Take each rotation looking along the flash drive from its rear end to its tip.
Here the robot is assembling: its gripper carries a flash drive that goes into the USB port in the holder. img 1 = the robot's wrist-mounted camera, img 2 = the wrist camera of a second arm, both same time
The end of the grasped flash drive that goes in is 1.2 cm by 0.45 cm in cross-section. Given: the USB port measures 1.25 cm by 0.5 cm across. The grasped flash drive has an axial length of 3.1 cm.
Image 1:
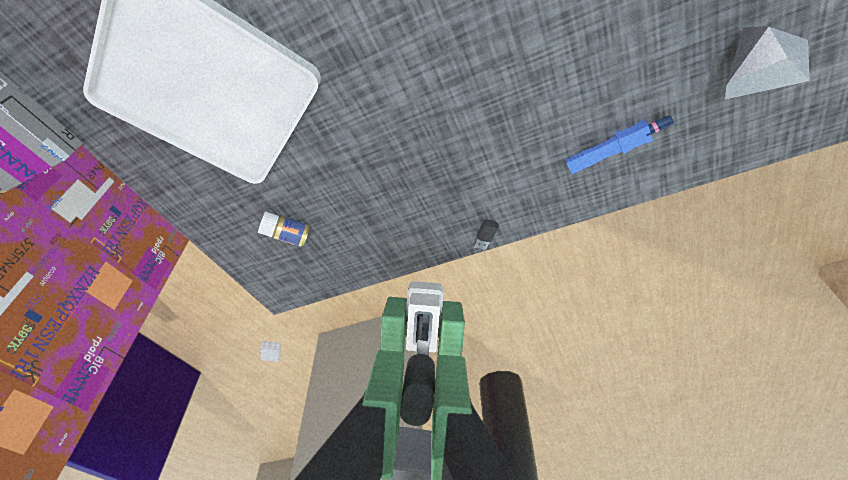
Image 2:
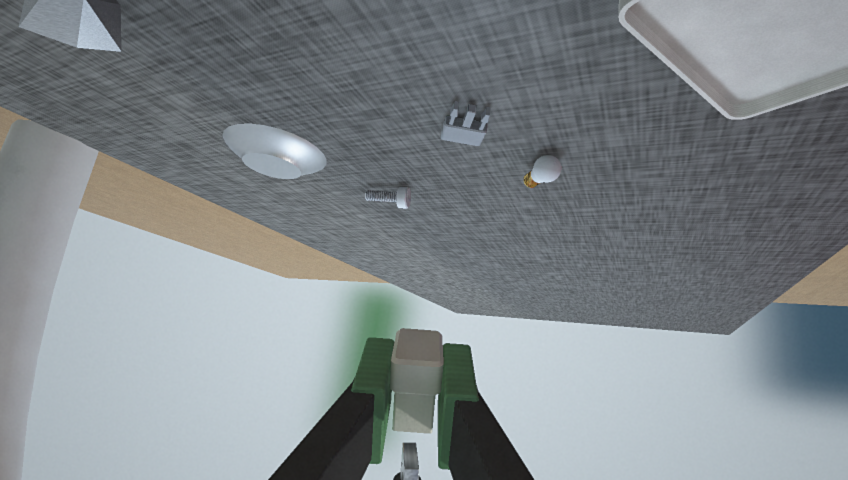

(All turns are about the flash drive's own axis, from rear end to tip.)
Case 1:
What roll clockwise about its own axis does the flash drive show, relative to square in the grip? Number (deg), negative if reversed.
7
